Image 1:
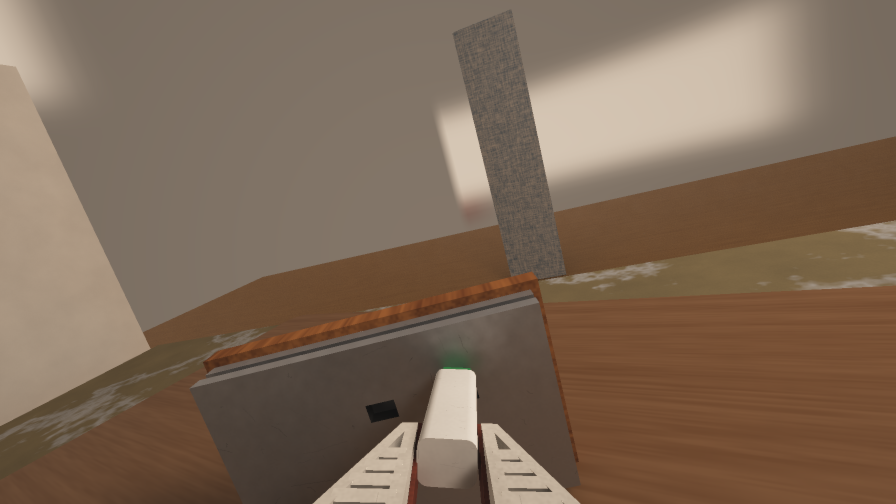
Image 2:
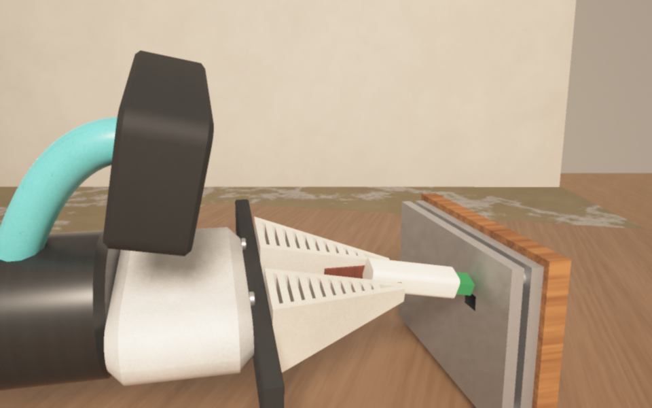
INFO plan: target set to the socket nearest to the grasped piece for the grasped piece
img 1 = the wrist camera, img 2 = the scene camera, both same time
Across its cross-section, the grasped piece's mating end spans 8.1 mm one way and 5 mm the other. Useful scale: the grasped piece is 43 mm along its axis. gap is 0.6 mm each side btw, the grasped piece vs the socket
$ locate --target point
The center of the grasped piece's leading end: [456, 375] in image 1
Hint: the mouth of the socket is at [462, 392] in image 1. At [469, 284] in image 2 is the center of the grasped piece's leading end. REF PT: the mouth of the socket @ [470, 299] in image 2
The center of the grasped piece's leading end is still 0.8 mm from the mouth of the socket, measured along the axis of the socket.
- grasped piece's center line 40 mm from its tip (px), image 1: [447, 455]
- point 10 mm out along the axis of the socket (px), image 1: [463, 413]
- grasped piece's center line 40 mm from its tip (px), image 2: [374, 274]
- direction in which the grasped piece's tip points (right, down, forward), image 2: [0.96, 0.12, 0.23]
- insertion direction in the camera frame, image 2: [0.98, -0.05, 0.21]
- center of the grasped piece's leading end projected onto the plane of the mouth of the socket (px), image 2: [471, 284]
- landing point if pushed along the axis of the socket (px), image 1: [456, 373]
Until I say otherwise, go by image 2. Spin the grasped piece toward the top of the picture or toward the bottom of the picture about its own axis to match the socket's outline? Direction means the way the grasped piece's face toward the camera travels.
up
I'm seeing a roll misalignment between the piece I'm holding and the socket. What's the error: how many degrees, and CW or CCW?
16° CW
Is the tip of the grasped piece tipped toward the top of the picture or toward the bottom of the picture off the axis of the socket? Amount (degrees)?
down, 10 degrees
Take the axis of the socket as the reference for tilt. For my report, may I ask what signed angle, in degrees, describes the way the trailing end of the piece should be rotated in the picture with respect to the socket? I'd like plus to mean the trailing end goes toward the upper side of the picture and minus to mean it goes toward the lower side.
-10°
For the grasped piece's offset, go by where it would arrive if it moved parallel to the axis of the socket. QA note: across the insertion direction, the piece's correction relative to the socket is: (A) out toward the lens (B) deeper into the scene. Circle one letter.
B
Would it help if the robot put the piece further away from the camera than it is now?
Yes
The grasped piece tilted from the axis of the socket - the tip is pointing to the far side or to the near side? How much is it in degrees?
far side, 3 degrees
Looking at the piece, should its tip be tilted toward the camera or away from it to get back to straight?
toward
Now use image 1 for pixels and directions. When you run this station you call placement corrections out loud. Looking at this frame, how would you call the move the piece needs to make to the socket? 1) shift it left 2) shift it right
2
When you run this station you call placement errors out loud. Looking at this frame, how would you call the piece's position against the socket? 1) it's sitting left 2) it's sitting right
1
